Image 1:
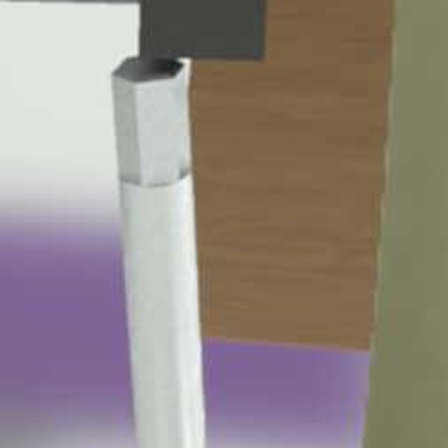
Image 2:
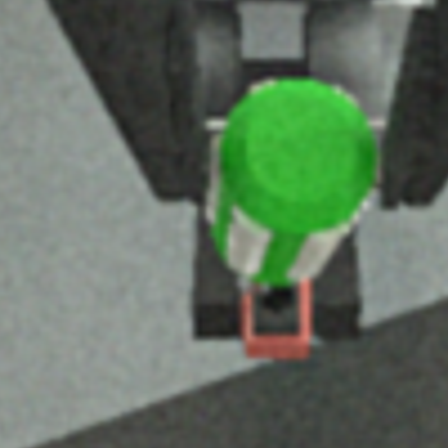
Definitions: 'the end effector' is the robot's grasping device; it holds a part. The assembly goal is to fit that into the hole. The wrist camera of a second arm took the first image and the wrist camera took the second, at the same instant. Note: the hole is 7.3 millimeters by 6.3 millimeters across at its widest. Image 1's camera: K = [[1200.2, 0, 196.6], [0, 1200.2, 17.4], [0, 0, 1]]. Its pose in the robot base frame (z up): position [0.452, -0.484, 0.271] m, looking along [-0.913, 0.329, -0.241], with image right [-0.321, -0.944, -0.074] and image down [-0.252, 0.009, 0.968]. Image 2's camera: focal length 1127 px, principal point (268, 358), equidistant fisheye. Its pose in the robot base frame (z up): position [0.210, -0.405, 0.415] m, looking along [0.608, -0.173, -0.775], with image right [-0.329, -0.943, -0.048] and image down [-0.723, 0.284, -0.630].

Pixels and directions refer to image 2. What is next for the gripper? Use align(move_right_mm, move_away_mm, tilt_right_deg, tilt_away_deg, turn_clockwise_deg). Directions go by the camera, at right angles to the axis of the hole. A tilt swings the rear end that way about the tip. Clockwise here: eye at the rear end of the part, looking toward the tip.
align(4.5, -2.8, -4, 8, 17)
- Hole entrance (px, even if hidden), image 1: (201, 44)
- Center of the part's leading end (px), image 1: (148, 64)
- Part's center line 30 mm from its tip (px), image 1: (166, 361)
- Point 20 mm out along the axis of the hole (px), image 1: (195, 258)
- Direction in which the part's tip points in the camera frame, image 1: [-0.04, -0.94, -0.34]
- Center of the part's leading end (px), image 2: (254, 282)
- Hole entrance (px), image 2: (276, 297)
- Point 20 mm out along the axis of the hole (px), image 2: (277, 266)
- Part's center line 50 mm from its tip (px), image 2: (272, 230)
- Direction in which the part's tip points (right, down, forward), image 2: [-0.07, 0.10, 0.99]
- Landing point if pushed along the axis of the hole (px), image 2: (254, 283)
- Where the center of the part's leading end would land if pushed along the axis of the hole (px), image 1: (148, 49)

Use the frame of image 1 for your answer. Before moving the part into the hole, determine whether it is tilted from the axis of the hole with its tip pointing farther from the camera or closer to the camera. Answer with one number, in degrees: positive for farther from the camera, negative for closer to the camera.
-8

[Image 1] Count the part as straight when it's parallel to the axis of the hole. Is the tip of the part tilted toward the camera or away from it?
toward
